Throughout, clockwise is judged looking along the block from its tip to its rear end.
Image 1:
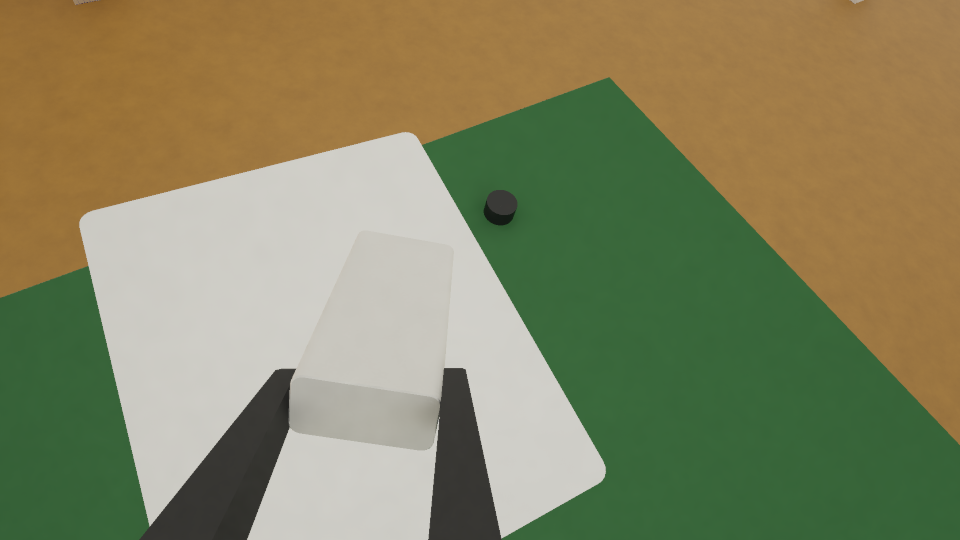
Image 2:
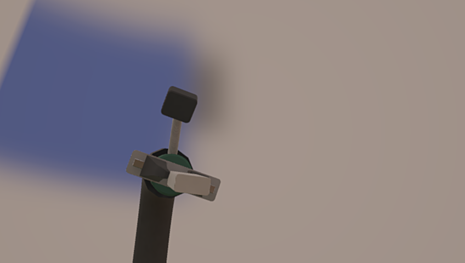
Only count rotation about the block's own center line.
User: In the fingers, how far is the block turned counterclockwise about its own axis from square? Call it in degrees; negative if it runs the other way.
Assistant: 11.3
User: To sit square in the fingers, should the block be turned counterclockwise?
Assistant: no
